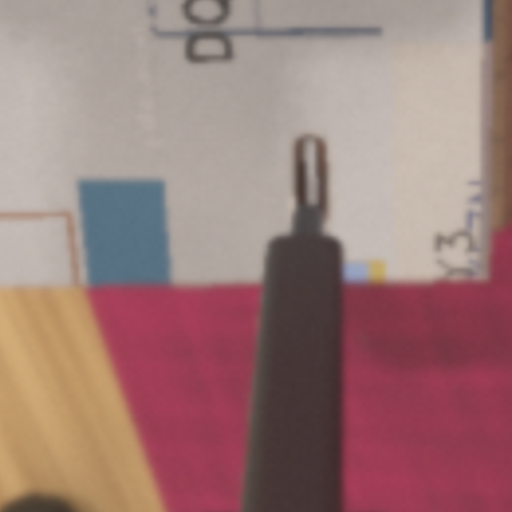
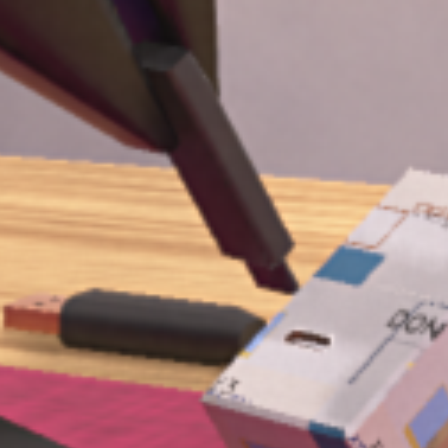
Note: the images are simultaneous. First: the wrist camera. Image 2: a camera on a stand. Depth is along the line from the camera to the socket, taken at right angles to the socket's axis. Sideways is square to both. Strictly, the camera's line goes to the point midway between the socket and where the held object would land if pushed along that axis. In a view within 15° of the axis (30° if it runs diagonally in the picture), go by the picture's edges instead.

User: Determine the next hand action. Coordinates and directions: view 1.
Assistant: It's lined up and straight, so guide it straight in.
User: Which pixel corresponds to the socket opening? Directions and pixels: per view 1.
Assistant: [311, 181]
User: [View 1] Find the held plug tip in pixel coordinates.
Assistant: [308, 250]
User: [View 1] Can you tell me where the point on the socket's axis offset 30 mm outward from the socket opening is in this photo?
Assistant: [299, 410]
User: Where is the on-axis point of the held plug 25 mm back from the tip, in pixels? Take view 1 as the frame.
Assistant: [297, 467]
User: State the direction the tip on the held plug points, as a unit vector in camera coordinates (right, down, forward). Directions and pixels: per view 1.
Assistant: [0.00, -0.40, 0.92]
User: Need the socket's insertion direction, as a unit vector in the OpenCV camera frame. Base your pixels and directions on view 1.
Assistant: [0.00, -0.40, 0.92]
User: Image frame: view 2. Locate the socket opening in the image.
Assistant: [307, 340]
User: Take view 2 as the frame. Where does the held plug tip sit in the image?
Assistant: [278, 287]
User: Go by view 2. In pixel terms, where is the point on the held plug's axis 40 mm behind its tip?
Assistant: [162, 70]
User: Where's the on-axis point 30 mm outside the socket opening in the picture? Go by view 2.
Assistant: [224, 184]
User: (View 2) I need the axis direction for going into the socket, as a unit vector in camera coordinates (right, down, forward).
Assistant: [0.30, 0.74, 0.61]
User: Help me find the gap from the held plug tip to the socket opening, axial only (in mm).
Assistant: 11 mm
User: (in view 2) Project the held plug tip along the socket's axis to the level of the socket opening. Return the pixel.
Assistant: [307, 340]
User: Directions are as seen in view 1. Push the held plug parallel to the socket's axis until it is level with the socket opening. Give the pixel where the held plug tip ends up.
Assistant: [312, 181]
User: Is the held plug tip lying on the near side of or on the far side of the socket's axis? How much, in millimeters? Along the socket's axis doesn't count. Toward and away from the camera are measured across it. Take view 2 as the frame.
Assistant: 0 mm
